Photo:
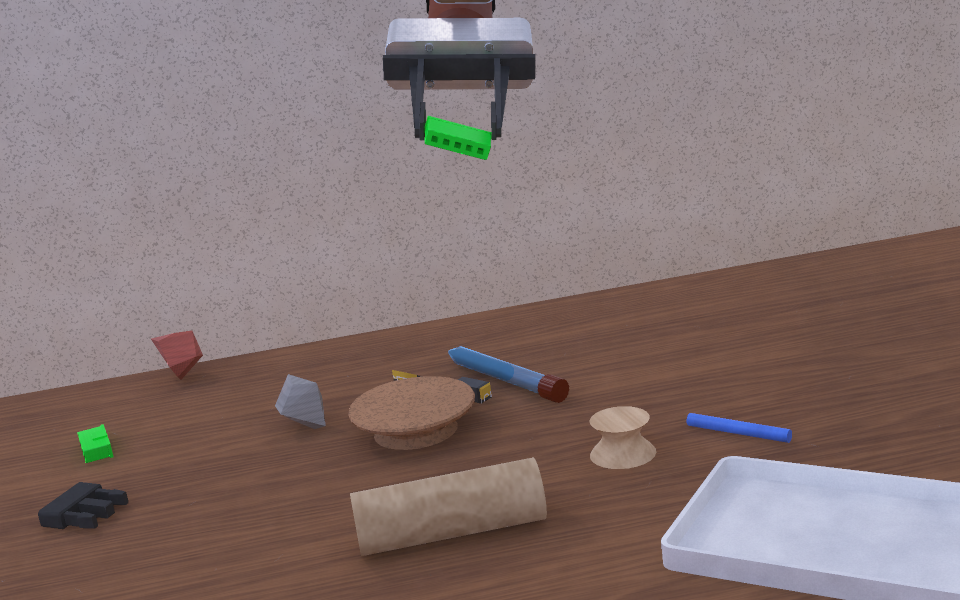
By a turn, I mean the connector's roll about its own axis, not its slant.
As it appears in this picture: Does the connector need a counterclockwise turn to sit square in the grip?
yes
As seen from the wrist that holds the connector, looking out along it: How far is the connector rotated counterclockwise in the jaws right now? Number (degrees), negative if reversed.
16
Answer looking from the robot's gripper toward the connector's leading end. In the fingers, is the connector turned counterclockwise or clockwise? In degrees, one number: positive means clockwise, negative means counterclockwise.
-16
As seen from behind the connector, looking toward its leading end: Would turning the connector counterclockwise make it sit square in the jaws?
no
